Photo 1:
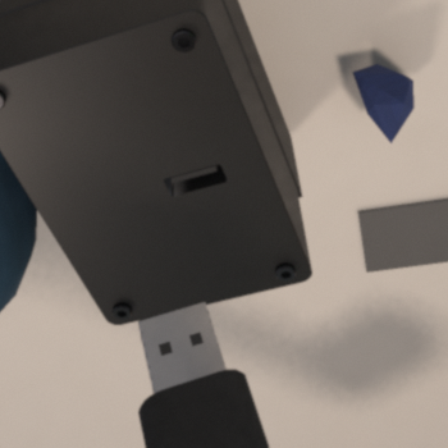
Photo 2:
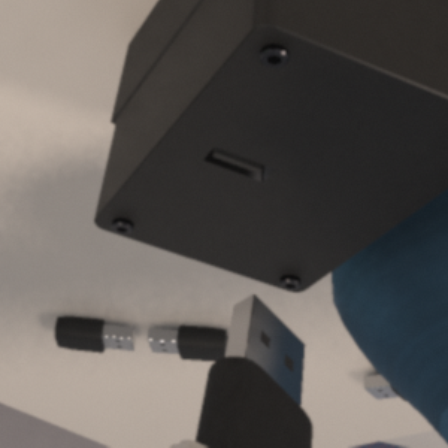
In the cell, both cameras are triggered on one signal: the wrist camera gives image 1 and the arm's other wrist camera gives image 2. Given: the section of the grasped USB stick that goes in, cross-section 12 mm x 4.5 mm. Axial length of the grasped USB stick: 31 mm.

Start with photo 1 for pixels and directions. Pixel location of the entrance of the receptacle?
[195, 180]
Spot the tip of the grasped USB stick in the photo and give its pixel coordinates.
[172, 316]
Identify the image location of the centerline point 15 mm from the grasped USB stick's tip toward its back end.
[197, 411]
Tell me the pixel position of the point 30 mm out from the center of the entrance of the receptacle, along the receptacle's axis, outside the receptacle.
[194, 312]
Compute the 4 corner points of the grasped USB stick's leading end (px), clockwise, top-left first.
[137, 320], [205, 300], [205, 313], [139, 333]
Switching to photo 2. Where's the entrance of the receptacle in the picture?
[239, 164]
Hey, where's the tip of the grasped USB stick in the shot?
[269, 324]
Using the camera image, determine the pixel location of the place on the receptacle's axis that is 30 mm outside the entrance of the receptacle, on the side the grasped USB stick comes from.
[225, 343]
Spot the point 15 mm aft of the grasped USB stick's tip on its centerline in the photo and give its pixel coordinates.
[258, 418]
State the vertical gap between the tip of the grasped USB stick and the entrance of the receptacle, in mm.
26.9 mm
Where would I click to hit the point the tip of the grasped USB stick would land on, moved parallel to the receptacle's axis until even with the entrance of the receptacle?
[275, 165]
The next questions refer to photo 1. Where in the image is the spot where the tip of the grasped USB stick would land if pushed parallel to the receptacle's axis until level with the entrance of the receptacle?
[176, 199]
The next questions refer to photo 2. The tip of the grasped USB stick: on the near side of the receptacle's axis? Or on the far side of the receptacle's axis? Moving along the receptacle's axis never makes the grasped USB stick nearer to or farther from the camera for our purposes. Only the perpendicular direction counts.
near side
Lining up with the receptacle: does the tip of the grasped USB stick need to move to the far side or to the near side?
far side
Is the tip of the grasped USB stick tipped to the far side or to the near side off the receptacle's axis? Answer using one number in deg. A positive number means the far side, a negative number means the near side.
19
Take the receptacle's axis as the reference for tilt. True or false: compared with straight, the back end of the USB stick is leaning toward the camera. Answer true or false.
true
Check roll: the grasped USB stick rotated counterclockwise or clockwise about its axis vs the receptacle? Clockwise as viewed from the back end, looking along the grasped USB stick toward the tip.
clockwise
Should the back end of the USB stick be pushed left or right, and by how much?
Right, 4°
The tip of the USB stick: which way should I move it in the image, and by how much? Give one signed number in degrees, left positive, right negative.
4°
